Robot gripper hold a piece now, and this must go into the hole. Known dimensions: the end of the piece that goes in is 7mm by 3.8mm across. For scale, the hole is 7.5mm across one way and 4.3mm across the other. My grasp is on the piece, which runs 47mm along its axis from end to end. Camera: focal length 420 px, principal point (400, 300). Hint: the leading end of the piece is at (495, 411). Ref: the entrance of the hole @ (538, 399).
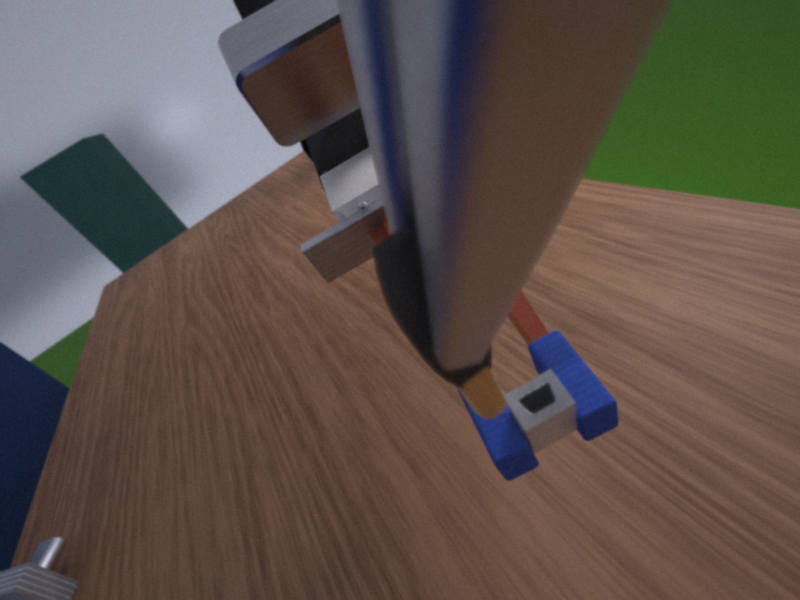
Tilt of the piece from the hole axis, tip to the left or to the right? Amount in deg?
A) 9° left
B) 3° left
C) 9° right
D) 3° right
D

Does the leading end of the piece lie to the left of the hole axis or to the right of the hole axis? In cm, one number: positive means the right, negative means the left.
-0.9

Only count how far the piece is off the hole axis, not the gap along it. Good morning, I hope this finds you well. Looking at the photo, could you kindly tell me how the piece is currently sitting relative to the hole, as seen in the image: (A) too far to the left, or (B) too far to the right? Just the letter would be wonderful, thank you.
A

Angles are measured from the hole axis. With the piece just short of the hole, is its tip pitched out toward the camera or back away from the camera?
Out toward the camera

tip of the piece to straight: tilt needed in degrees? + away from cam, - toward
+13°

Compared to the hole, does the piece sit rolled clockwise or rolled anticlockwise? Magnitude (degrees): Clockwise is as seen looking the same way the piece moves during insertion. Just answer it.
9° anticlockwise

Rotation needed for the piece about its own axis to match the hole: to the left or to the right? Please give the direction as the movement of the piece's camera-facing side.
Left

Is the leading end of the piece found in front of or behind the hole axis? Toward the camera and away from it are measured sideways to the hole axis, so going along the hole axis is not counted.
In front

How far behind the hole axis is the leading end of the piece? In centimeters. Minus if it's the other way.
-0.2
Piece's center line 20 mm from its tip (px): (462, 356)
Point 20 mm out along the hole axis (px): (529, 365)
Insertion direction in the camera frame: [0.34, 0.48, 0.81]
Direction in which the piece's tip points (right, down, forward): [0.43, 0.63, 0.65]
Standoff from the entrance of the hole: 0.8 cm
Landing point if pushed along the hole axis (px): (501, 421)
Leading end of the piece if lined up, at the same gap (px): (535, 387)
